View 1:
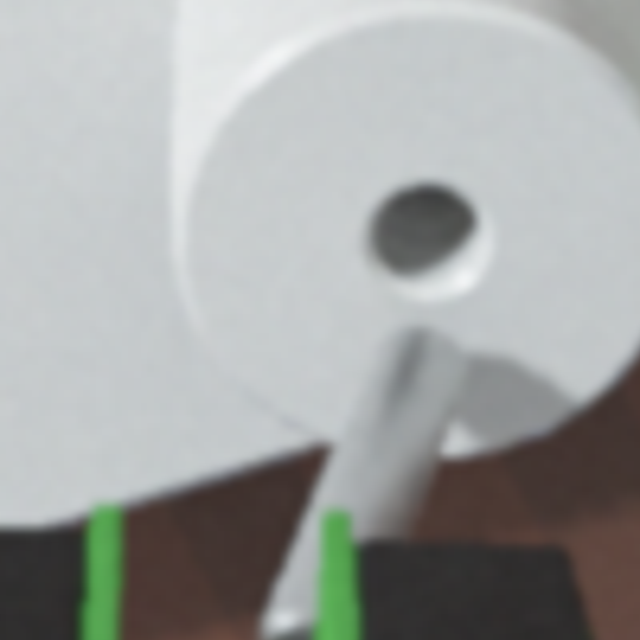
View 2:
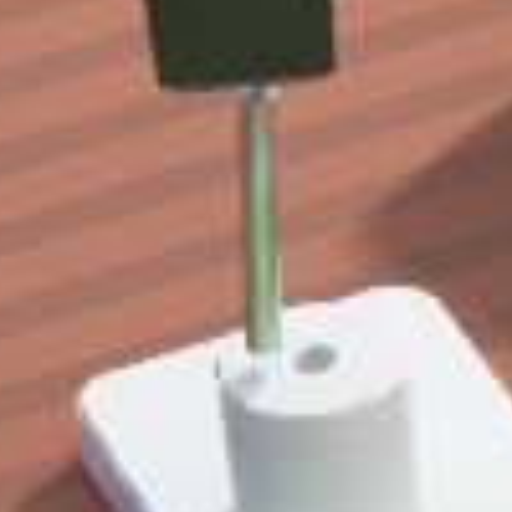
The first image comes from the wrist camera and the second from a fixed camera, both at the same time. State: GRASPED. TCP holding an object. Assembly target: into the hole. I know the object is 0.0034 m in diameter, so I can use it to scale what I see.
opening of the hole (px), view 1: (427, 240)
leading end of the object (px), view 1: (420, 367)
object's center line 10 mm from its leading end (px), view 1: (378, 478)
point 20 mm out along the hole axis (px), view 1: (448, 513)
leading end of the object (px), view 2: (264, 350)
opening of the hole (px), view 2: (313, 358)
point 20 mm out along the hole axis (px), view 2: (290, 171)
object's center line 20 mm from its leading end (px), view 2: (257, 141)
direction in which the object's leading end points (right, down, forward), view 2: [0.04, 0.85, 0.53]
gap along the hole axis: 1.4 mm
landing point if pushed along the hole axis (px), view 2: (265, 362)
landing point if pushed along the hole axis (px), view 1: (419, 349)
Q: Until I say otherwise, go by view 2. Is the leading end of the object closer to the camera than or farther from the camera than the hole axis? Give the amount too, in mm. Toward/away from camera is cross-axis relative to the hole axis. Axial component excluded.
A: farther, 0.3 mm
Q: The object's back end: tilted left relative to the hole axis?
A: no
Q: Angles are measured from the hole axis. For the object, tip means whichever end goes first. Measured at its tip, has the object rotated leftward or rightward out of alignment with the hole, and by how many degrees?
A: Leftward, 5.1°
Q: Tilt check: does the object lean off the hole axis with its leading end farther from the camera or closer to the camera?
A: closer
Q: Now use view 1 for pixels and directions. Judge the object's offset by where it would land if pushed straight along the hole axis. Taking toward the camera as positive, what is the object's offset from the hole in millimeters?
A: -4.2 mm
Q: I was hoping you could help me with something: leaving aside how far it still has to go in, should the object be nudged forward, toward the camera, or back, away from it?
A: forward
